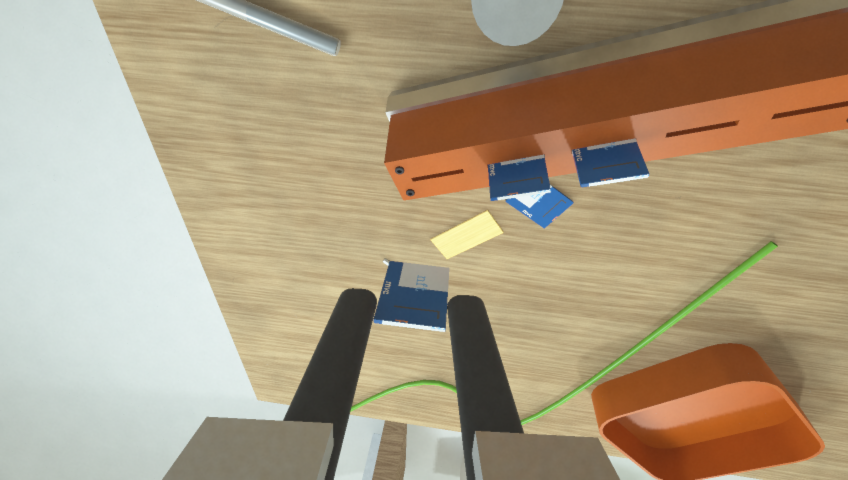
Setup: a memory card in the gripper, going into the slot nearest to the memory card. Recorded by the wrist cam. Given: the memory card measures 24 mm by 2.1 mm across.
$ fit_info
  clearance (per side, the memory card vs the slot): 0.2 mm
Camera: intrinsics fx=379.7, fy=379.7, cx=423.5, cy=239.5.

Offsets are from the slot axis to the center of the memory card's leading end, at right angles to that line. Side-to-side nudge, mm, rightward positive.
6.0 mm

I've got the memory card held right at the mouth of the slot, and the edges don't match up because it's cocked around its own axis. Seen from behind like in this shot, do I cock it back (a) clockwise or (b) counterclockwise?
b

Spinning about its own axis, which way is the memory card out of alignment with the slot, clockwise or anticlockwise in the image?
It's out clockwise.

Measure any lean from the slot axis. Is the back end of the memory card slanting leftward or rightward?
It slants leftward.

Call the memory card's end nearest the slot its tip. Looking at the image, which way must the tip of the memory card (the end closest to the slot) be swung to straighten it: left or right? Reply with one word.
left

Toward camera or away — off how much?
3.6 mm away from the camera.

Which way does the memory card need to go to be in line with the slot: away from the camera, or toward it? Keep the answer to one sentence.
It needs to go toward the camera.

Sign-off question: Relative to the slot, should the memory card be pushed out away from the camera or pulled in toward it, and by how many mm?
In toward the camera, 3.6 mm

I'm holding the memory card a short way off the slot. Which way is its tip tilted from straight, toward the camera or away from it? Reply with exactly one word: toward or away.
away

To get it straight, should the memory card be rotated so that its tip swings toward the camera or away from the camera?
Toward the camera
